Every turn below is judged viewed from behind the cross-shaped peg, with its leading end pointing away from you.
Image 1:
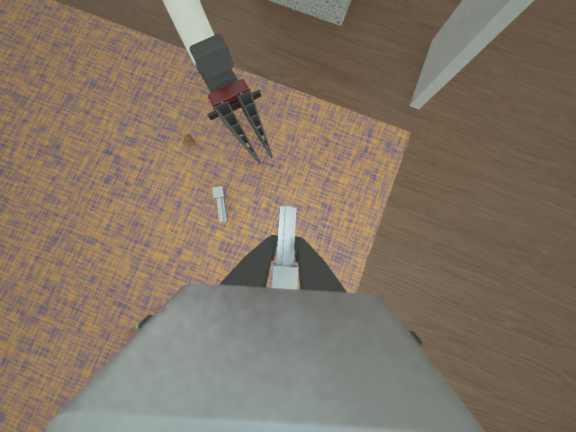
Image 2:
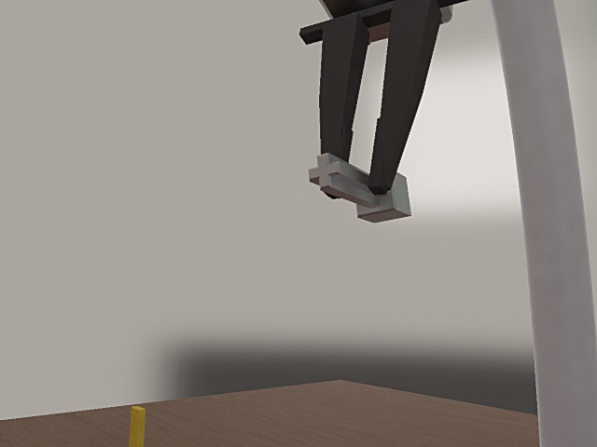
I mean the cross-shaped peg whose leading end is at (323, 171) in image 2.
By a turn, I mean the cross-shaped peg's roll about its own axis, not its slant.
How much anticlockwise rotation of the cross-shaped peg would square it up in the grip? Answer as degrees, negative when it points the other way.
7
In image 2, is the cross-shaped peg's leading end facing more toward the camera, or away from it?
toward
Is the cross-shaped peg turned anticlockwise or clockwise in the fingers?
clockwise
